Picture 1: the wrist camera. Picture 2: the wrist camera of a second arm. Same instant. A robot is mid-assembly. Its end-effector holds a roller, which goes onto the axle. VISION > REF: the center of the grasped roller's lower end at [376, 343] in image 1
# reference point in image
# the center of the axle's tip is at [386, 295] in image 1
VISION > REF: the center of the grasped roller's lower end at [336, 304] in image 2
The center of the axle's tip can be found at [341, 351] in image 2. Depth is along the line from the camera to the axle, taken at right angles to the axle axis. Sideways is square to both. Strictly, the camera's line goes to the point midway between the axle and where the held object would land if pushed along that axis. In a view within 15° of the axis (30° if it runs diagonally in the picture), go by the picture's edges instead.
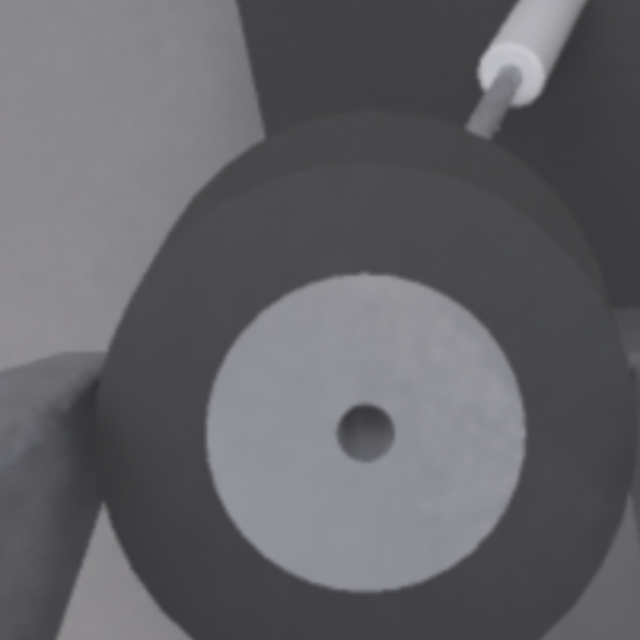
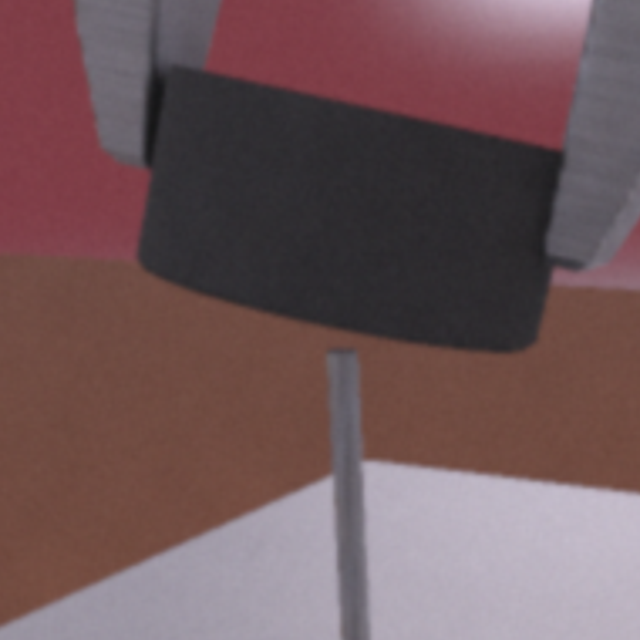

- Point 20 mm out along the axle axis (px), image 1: [321, 410]
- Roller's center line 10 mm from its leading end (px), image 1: [371, 386]
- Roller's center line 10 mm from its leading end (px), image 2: [357, 204]
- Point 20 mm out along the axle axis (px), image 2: [332, 149]
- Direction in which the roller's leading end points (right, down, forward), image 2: [-0.21, 0.95, 0.22]
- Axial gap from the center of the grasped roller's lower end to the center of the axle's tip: 5.1 mm
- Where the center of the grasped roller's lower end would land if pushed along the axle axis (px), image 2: [339, 355]
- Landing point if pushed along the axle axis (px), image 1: [391, 316]

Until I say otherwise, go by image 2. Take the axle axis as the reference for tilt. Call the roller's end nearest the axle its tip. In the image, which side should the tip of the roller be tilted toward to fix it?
Right

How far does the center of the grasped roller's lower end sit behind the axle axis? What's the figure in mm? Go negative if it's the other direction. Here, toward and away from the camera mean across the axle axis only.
-1.9

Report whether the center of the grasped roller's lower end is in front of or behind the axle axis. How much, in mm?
1.9 mm in front

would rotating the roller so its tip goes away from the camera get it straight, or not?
yes

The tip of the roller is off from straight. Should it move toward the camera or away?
away

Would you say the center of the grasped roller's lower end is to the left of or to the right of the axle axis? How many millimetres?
0.3 mm left

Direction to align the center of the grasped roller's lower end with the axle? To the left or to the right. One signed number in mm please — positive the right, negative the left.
0.3

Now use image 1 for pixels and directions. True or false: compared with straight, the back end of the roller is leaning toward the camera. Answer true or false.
true

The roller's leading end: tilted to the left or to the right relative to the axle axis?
Left
